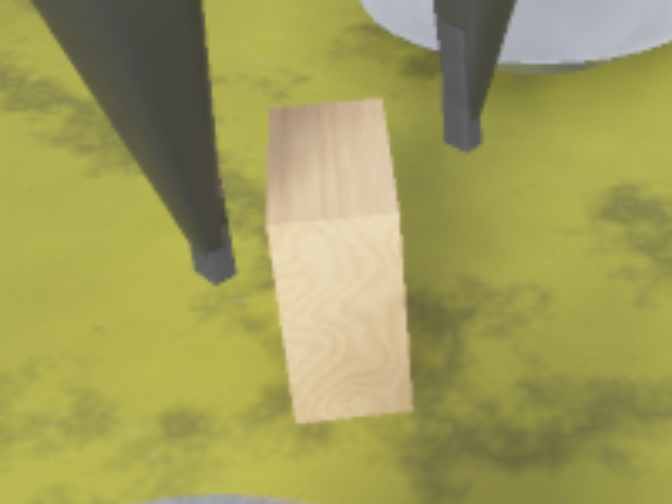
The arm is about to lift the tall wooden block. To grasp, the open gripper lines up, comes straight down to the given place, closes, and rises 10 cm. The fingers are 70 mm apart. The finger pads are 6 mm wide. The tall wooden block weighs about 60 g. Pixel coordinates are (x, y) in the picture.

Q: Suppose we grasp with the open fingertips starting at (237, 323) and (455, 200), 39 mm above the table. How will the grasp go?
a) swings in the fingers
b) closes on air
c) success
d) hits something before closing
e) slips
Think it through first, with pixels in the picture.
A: Way in: clear.
The fingers overlap it by 22 mm from their tips.
Width at the pads: 39 mm
Once gripped, the pads press on it about 10° from head-on.
Weight: about 60 g
Center of mass: (339, 257), 16 mm horizontally from the middle of where it's gripped
The pads can hold that.
Answer: c
